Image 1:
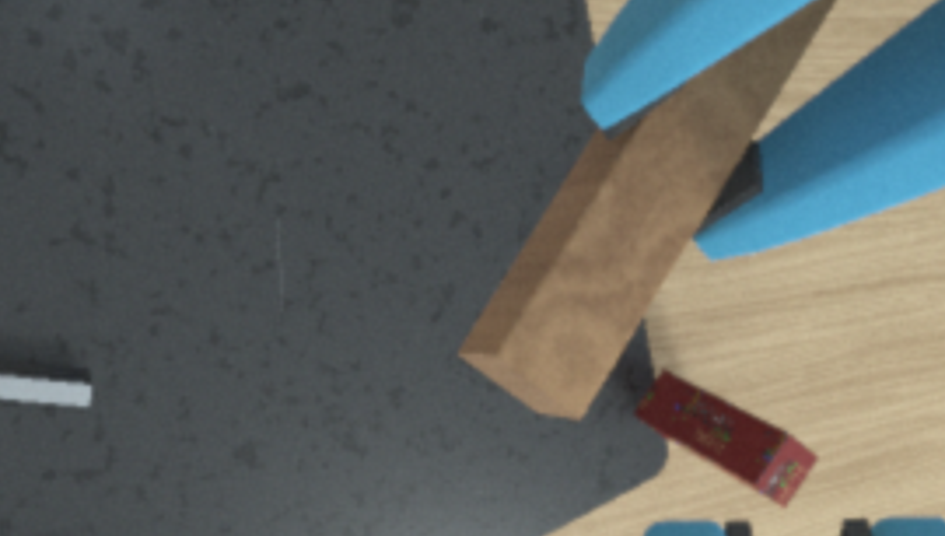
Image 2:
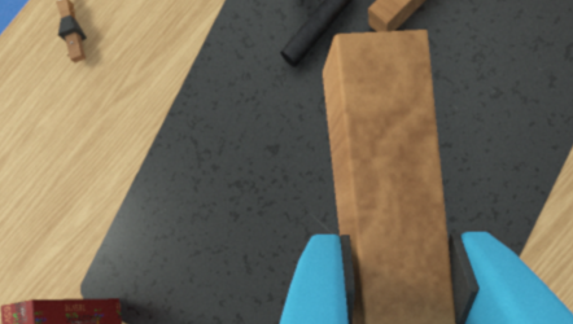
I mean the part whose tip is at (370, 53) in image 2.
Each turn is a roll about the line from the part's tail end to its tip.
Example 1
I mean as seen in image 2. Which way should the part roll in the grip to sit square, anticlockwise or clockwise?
anticlockwise
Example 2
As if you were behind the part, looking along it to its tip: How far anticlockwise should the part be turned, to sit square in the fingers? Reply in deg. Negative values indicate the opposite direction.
7
